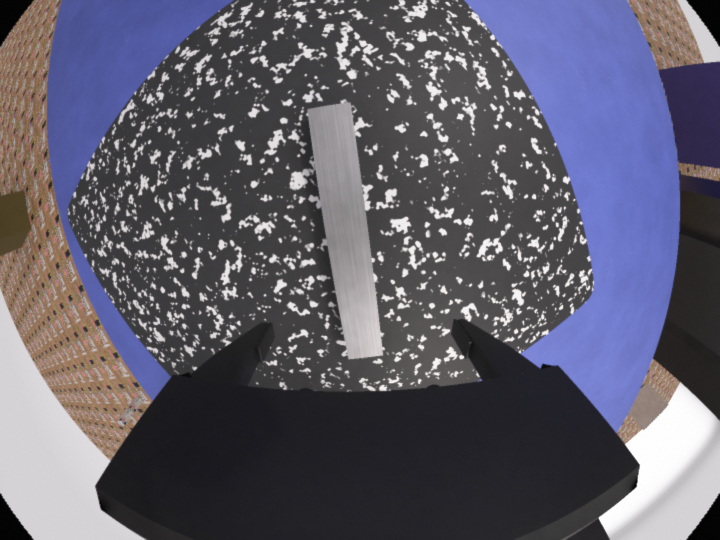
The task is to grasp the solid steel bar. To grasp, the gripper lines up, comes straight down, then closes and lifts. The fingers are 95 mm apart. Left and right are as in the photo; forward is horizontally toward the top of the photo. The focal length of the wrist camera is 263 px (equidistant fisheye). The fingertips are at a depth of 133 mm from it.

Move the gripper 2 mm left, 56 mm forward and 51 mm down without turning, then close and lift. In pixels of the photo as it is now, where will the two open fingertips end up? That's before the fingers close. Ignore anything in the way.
(285, 211) and (431, 209)

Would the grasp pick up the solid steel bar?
Yes.
